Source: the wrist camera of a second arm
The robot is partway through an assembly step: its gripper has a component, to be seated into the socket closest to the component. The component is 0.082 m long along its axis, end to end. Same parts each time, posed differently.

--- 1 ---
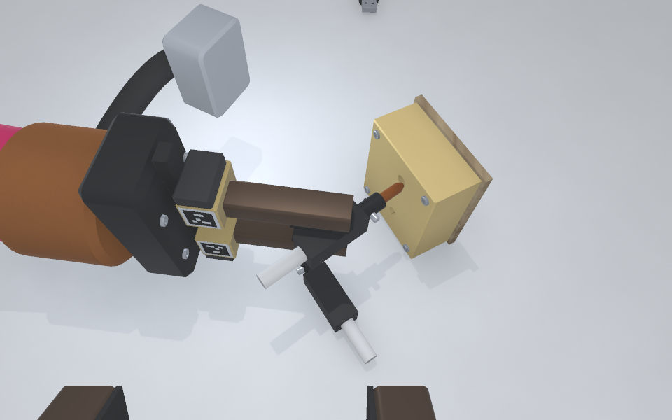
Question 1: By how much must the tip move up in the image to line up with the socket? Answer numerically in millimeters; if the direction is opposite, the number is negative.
2.0
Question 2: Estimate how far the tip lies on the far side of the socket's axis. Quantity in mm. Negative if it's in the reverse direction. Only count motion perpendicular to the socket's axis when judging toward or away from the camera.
-4.0
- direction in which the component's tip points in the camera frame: [0.79, -0.53, 0.33]
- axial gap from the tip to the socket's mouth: 2.3 mm

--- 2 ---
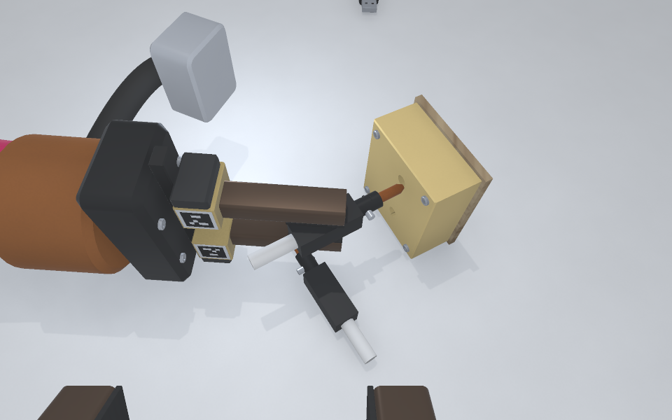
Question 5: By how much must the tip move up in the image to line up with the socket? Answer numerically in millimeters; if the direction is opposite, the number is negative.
2.9
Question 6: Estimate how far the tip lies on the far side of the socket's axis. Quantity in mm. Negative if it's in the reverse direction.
-1.6
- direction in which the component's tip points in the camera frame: [0.87, -0.43, 0.26]
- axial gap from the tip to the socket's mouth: 1.4 mm

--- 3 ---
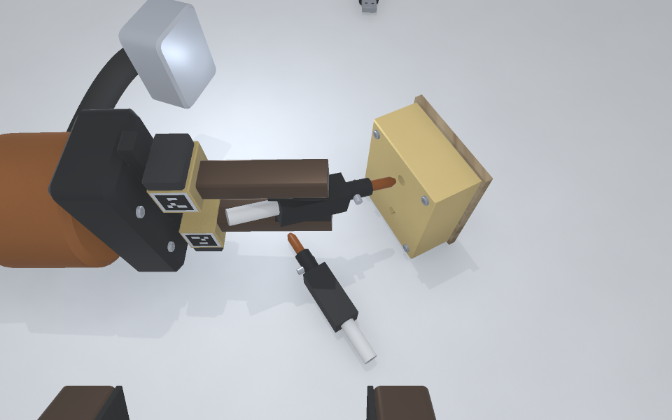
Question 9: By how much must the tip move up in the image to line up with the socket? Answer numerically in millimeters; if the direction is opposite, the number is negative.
-1.3
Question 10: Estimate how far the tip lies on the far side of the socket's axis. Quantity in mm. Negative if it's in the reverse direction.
-2.8
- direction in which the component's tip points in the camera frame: [0.91, -0.21, 0.35]
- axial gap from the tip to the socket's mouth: 4.6 mm

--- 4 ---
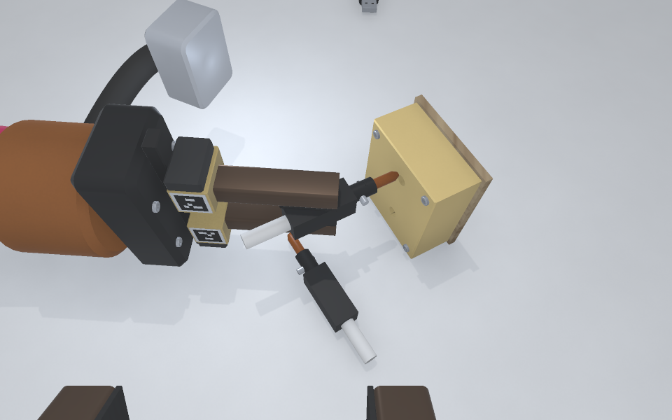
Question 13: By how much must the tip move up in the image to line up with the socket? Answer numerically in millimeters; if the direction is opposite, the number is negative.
-3.8
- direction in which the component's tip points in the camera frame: [0.88, -0.39, 0.26]
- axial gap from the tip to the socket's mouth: 0.6 mm

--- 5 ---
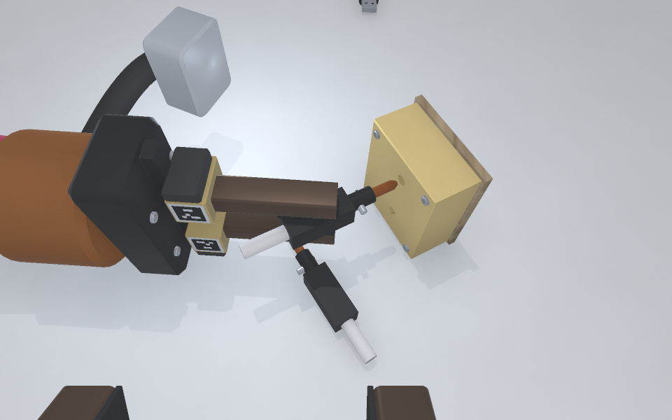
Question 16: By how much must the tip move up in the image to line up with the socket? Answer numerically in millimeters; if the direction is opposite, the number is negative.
0.0
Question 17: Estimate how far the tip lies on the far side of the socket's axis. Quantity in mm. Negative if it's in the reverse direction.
0.0
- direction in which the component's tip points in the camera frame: [0.88, -0.39, 0.26]
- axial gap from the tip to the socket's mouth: 3.1 mm

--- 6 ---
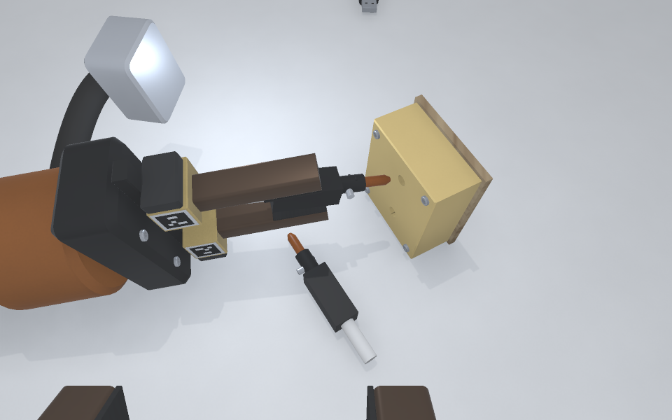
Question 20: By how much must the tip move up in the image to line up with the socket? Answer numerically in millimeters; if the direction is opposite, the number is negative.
-3.0
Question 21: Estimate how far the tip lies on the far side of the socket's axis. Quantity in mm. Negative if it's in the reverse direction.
2.4
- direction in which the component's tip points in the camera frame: [0.95, -0.12, 0.28]
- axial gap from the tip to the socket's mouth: 4.6 mm

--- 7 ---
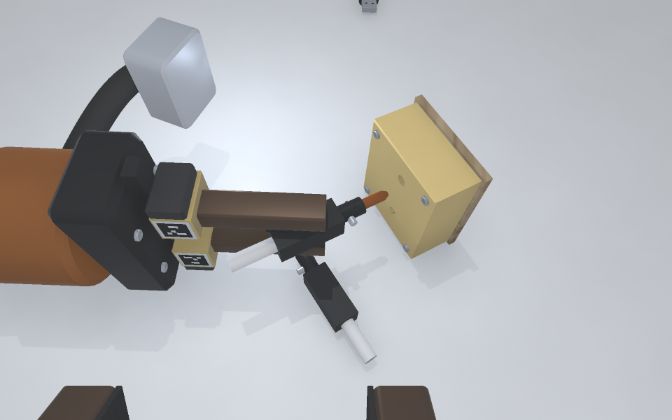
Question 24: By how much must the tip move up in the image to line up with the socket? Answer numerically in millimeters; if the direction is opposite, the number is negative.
2.9
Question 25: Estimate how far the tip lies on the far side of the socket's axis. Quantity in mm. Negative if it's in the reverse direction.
-1.3
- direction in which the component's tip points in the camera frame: [0.88, -0.39, 0.26]
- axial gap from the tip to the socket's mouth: 10.4 mm

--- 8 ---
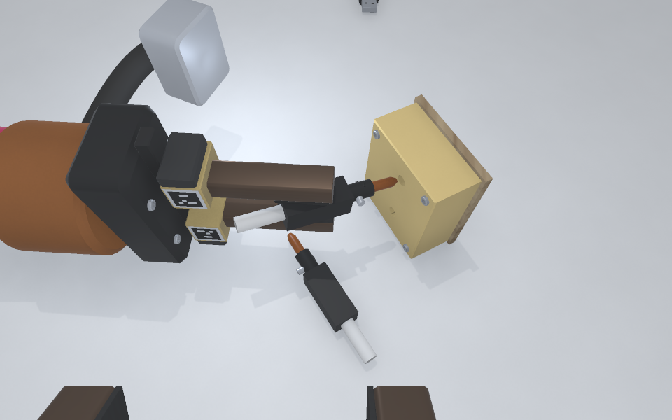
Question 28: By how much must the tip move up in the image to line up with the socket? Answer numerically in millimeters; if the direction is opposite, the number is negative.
-1.2
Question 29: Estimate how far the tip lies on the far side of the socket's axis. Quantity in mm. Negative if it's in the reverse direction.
2.2
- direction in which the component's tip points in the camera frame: [0.91, -0.26, 0.31]
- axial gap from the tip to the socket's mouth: 1.6 mm
